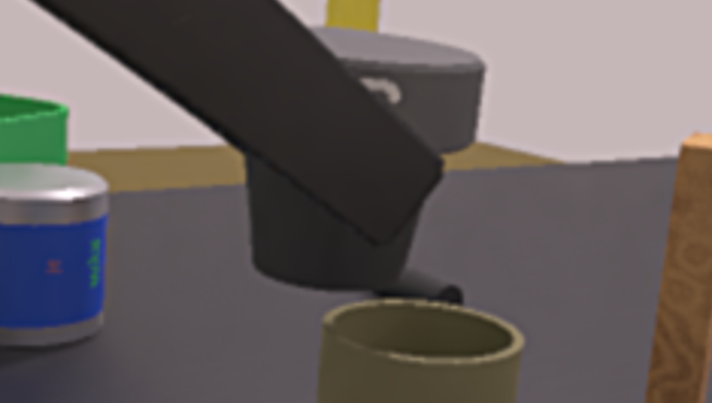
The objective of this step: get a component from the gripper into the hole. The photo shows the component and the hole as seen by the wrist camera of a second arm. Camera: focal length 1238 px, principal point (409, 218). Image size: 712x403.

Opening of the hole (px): (423, 329)
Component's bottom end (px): (327, 268)
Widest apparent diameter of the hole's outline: 183 px
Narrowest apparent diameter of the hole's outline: 54 px
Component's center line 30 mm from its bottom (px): (347, 86)
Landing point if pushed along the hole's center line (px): (322, 328)
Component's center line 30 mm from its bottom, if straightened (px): (342, 85)
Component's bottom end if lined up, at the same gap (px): (428, 271)
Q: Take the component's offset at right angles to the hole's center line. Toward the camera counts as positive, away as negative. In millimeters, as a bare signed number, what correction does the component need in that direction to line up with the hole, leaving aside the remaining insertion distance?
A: -4.2
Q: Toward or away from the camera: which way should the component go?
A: Away from the camera
